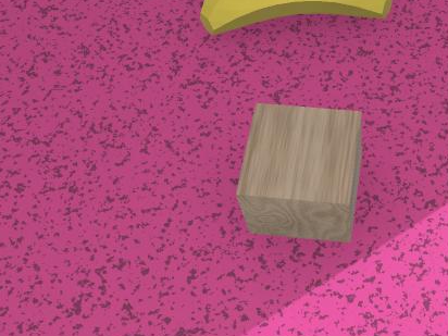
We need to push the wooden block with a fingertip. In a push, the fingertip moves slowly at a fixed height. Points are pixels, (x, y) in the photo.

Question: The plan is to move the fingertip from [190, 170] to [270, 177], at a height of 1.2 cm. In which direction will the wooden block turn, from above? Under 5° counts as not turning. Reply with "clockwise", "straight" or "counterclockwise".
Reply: straight
